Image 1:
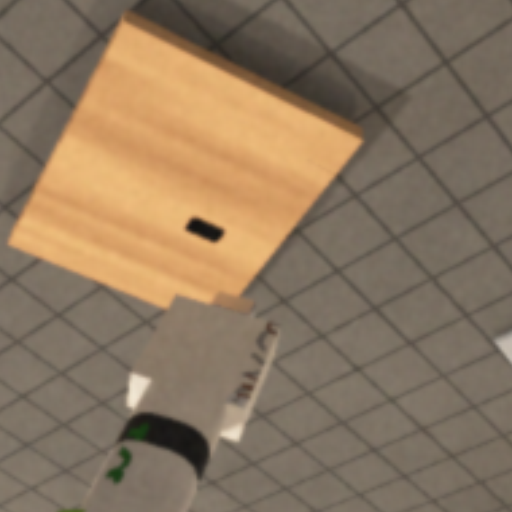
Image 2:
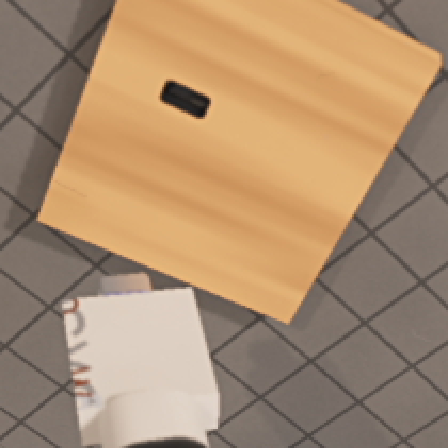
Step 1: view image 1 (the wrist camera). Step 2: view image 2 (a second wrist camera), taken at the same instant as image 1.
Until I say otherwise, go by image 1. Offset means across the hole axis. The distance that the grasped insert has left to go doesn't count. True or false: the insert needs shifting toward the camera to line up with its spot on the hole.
False
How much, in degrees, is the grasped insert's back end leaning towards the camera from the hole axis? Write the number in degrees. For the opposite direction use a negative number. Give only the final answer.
7
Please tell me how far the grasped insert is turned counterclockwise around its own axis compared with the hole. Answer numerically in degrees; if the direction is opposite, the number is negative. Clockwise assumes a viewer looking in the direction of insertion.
22
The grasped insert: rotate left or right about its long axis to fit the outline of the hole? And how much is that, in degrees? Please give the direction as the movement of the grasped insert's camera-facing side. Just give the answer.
Right, 22°
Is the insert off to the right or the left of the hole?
It's off to the right.
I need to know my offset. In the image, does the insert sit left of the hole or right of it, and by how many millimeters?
Right of it, 6 mm
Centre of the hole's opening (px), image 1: (205, 230)
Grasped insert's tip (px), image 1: (235, 304)
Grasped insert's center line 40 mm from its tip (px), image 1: (145, 487)
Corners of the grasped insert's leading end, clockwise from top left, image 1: (216, 289), (257, 301), (254, 318), (213, 306)
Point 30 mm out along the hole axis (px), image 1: (197, 352)
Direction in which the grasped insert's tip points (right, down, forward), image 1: [0.33, -0.64, 0.69]
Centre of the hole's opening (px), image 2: (185, 99)
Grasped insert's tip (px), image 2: (123, 284)
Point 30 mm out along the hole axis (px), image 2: (156, 209)
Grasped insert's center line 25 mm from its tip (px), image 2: (150, 423)
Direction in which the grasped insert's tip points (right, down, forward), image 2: [-0.25, -0.76, 0.60]
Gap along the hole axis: 30 mm
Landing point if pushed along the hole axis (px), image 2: (155, 169)
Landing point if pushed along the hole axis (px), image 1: (239, 180)
